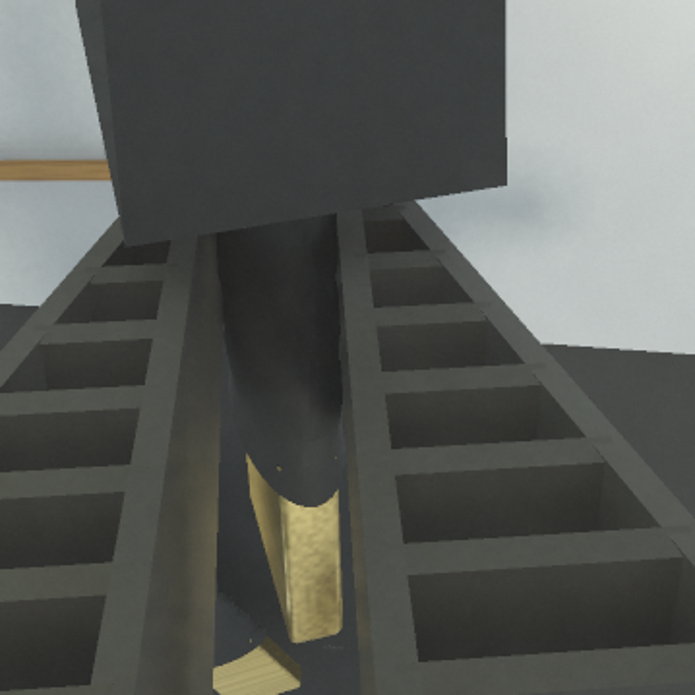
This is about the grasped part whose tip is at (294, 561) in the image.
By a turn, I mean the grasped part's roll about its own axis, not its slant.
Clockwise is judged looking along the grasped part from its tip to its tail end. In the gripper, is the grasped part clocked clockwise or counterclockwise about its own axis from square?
Clockwise
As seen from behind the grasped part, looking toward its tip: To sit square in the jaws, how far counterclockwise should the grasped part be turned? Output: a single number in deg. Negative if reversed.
-12
